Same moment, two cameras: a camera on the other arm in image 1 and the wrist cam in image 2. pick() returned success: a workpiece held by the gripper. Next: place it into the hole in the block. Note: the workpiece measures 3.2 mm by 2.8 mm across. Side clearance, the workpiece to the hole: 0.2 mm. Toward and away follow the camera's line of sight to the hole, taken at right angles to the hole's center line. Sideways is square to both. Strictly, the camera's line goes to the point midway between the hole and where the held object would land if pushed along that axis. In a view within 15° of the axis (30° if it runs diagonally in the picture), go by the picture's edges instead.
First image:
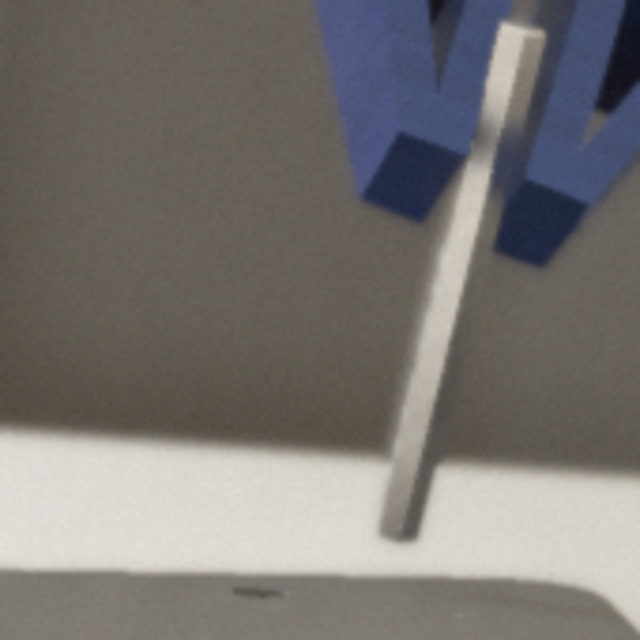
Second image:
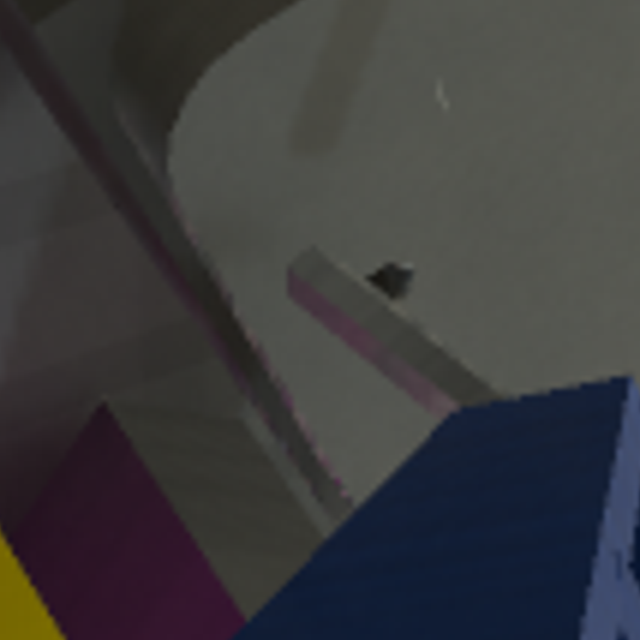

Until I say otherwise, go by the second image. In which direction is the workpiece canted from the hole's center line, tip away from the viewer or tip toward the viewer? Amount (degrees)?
9° away
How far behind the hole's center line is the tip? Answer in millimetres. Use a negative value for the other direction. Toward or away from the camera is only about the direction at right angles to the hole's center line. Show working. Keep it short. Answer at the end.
The second image: tip at (307, 272), hole at (383, 290)
The first image: tip at (396, 537), hole at (259, 591)
Let g be the gap along the axis, d the offset away from the second image's camera, and s the offset to the right in the second image
s ≈ -2.6 mm
In the second image it looks -3.0 mm out along the axis: 0.81 g + 0.59 d + 0.01 s = -3.0
In the first image it looks 8.6 mm across the axis (right is positive): -0.98 d + 0.19 s = 8.6
Solving: g = 3.1 mm, d = -9.3 mm
Answer: -9.3
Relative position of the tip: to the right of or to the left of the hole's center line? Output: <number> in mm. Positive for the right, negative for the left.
-2.6
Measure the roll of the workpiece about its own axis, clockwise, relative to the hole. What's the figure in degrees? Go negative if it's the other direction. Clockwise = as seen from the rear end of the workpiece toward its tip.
0
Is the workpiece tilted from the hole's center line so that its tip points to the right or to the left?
left
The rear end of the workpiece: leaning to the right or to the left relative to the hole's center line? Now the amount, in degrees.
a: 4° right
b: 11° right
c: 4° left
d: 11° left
b
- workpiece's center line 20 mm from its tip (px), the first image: (471, 232)
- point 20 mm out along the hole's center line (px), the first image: (270, 268)
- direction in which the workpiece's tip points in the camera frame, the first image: [-0.20, 0.89, 0.42]
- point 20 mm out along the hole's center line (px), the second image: (578, 547)
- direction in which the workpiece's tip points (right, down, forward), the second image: [-0.59, -0.56, 0.58]
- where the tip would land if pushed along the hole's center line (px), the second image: (279, 234)
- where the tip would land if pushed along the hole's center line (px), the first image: (393, 583)
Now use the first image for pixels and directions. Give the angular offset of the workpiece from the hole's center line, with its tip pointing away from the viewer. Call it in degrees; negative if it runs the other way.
9
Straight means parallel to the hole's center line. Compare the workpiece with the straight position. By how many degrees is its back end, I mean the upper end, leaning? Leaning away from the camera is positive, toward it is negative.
-9°
